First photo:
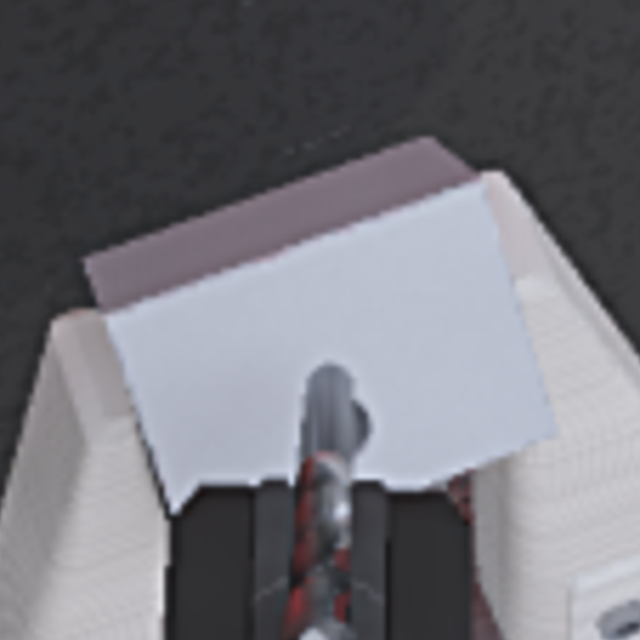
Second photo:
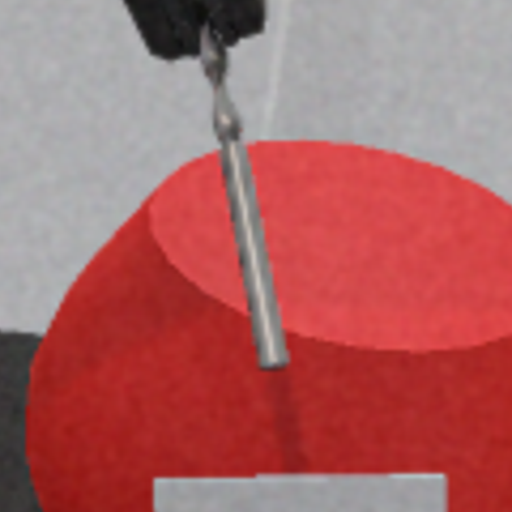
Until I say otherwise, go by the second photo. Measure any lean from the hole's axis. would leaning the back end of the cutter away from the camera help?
no
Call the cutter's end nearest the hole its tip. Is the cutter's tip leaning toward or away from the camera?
It's leaning toward the camera.
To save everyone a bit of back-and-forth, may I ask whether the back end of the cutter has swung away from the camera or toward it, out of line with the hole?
Away
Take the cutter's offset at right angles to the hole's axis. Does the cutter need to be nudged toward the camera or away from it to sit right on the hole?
Toward it
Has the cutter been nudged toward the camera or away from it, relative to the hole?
Away from it
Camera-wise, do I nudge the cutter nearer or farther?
nearer
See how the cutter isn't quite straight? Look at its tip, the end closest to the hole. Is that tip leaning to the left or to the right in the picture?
Right
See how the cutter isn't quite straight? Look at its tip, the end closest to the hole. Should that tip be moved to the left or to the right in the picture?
Left
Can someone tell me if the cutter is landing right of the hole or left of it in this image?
It's landing left of it.
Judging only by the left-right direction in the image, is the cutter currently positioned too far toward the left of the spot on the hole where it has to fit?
Yes
